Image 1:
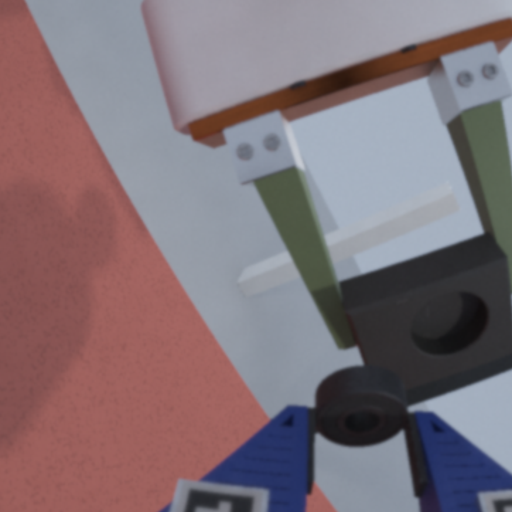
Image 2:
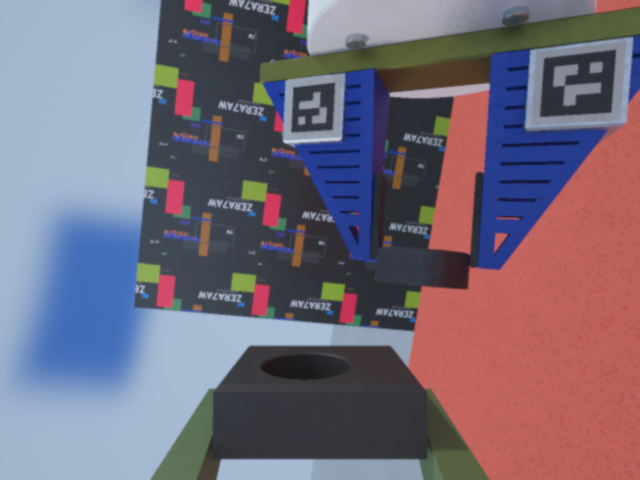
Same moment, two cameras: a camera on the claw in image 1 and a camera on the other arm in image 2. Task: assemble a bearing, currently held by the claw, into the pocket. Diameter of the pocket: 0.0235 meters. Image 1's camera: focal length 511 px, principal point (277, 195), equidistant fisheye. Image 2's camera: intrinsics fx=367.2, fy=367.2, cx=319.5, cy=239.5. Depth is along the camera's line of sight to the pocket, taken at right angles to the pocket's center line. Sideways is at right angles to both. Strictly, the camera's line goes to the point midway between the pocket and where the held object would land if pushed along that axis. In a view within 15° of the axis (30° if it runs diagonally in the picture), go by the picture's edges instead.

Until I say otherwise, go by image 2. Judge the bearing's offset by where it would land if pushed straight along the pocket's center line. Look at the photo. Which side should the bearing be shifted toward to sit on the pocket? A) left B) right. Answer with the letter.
A
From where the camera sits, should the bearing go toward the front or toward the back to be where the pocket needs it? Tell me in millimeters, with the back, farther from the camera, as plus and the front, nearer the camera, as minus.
+3.5 mm
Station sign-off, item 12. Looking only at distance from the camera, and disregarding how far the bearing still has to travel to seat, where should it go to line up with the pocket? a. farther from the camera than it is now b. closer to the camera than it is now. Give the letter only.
a
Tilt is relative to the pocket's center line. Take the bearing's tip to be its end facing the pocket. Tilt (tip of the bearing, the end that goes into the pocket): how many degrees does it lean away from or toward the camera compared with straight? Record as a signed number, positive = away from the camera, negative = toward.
-2.3°
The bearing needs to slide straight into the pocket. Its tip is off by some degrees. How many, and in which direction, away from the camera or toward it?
2.3 degrees, toward the camera.
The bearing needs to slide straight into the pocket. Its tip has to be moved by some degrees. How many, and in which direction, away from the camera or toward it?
2.3 degrees, away from the camera.
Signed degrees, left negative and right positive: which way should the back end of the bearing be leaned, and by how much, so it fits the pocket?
-4.5°
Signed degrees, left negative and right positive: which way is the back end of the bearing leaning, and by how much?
+4.5°
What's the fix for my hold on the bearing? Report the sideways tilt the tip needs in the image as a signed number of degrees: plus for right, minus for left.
4.5°
